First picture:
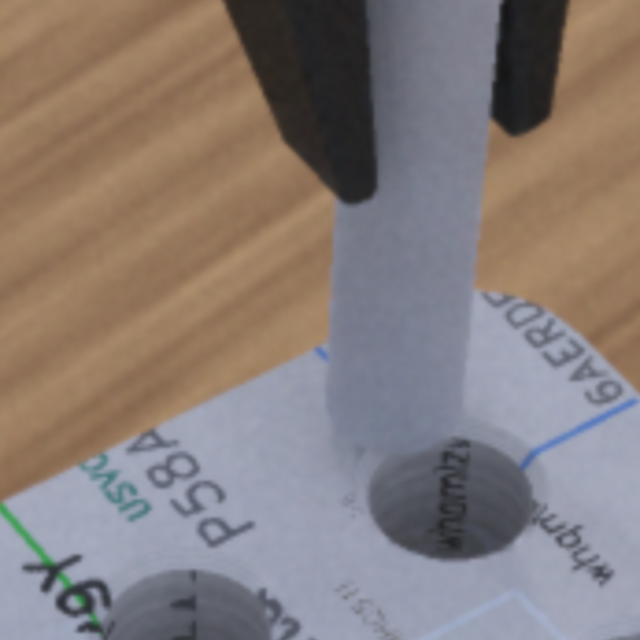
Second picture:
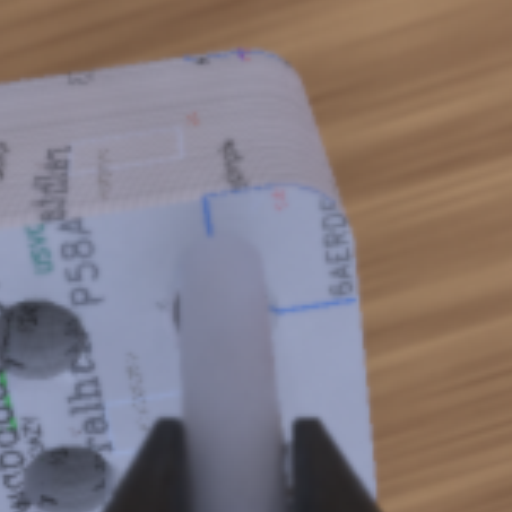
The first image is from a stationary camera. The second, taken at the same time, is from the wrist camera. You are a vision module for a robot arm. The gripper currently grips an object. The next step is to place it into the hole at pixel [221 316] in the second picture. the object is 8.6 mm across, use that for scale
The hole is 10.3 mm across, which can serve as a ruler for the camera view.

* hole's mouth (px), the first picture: (451,488)
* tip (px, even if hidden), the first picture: (393,409)
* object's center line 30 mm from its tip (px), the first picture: (416,84)
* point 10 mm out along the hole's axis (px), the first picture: (458,375)
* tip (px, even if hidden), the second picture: (220,262)
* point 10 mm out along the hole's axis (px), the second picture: (230,379)
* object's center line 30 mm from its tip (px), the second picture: (236,503)
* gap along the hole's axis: 0.5 mm
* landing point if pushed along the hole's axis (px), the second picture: (220,259)
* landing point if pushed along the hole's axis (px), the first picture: (393,414)

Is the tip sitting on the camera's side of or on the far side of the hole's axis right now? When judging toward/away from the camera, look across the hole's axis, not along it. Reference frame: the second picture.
camera's side

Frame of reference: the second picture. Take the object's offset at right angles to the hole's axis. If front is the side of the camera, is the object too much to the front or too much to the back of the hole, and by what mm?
Too much to the front, 7.1 mm.

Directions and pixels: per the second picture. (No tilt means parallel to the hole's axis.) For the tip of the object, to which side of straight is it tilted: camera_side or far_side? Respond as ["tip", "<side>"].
["tip", "camera_side"]

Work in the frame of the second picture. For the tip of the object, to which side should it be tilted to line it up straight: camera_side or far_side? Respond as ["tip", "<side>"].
["tip", "far_side"]

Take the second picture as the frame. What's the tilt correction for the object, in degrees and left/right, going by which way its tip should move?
3° left

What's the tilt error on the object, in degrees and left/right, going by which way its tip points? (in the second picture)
3° right
